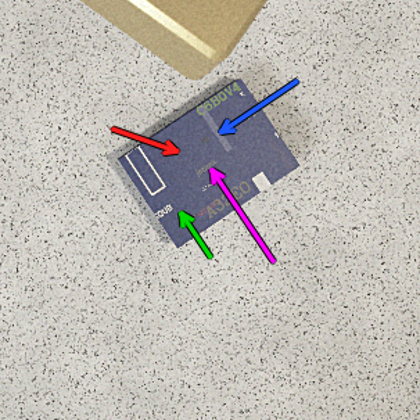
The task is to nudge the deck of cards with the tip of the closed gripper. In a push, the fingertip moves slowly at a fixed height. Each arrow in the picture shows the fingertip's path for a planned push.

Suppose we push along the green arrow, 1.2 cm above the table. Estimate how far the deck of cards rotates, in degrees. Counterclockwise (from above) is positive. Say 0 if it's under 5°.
-19
